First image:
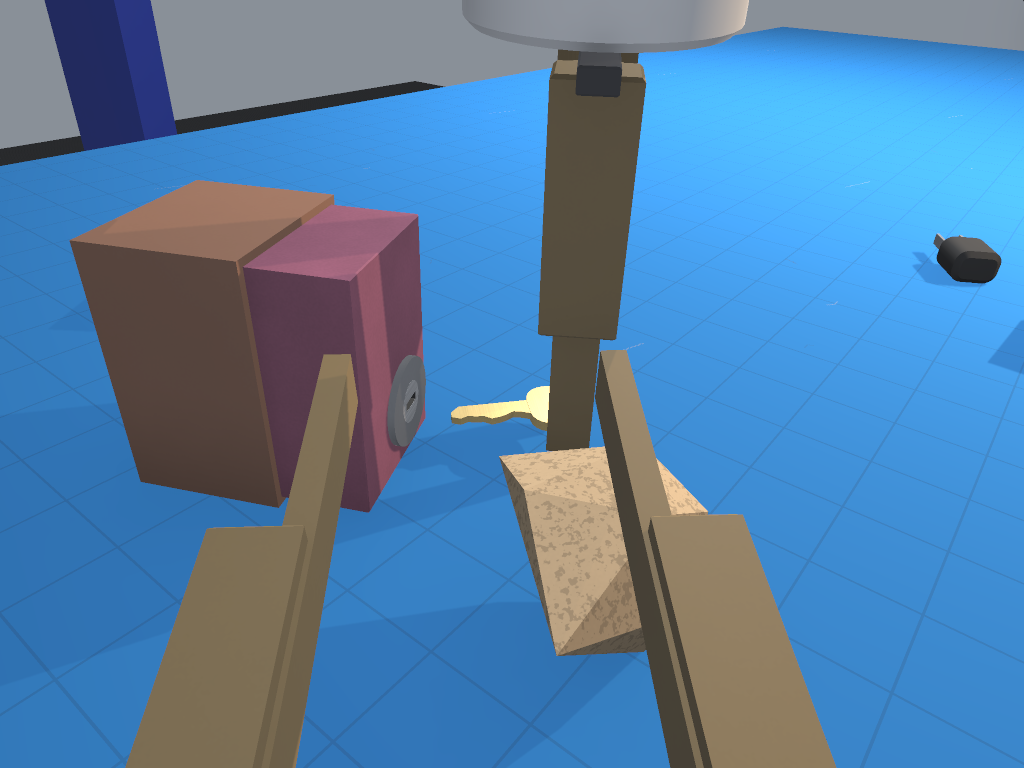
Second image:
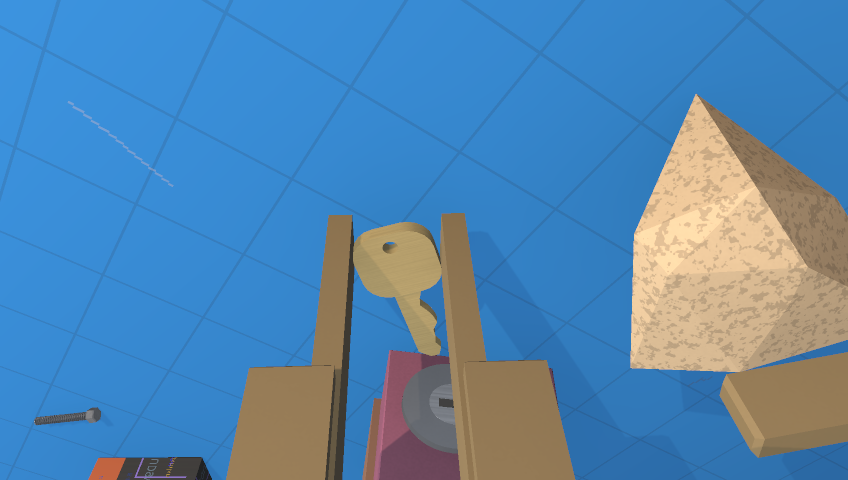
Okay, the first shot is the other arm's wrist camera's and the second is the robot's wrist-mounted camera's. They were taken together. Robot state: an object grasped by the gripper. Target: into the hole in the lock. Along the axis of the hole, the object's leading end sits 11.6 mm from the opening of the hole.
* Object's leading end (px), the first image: (451, 417)
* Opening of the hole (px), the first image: (410, 401)
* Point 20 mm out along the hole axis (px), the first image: (469, 410)
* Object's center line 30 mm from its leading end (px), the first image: (536, 409)
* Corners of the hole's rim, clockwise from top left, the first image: (415, 390), (415, 398), (406, 412), (406, 404)
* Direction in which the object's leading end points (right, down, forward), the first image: [-0.98, 0.09, -0.16]
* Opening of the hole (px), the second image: (453, 403)
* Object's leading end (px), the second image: (435, 351)
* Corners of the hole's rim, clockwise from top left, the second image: (438, 398), (467, 401), (467, 409), (438, 406)
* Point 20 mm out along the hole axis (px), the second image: (465, 360)
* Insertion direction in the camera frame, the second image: [-0.14, 0.76, 0.63]
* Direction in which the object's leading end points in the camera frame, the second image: [0.26, 0.73, 0.63]
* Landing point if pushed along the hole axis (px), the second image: (429, 376)
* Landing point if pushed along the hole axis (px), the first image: (419, 412)

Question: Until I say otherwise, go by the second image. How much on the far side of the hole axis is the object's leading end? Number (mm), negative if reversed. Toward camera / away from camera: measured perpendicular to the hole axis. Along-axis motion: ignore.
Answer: 7.8

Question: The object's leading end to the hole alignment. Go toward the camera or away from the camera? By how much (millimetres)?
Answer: Toward, 7.8 mm

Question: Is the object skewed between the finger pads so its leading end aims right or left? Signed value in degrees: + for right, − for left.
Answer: 16

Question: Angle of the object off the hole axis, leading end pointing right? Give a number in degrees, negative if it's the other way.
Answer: 23

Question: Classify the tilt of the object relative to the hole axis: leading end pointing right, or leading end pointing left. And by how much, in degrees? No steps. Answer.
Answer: Right, 23 deg

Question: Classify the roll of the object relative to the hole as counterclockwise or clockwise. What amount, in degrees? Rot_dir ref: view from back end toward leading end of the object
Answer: Counterclockwise, 4 deg

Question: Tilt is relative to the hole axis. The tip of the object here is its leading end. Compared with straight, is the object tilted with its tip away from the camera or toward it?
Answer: It's tilted with its tip away from the camera.
